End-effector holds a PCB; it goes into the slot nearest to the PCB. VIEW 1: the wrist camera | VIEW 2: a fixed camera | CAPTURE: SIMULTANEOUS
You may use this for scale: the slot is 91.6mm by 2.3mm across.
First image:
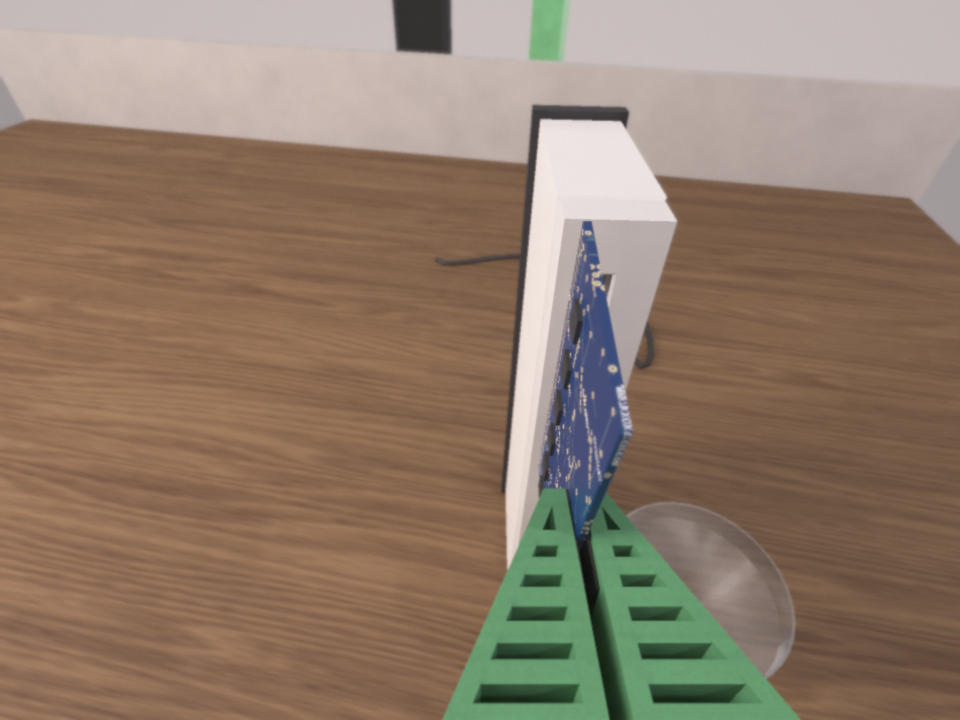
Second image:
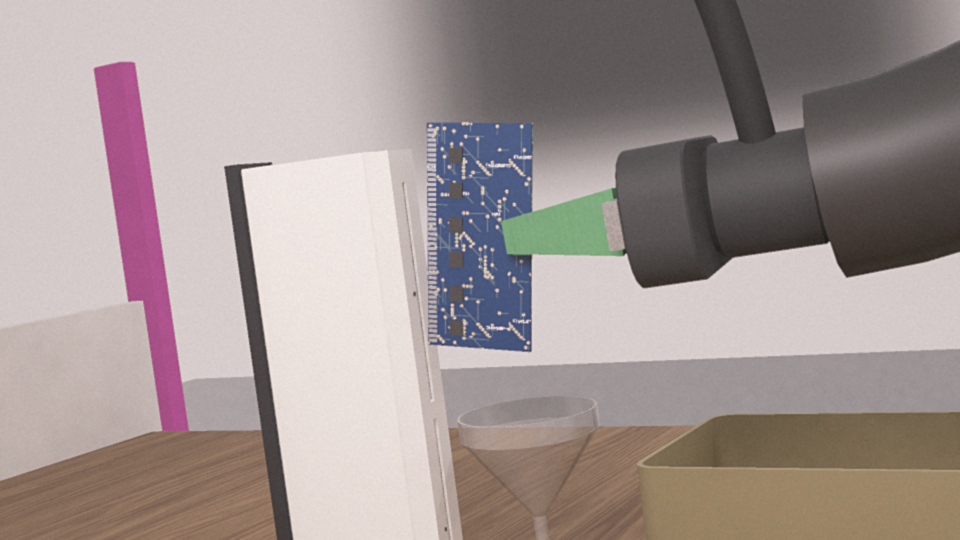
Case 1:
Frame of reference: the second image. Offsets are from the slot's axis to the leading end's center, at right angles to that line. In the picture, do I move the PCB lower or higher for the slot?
Move it lower in the picture.
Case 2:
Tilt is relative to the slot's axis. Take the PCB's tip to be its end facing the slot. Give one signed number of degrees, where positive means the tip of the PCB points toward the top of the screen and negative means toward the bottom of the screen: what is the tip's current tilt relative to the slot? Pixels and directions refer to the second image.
8
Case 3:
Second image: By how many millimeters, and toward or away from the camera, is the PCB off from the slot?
12.3 mm toward the camera.
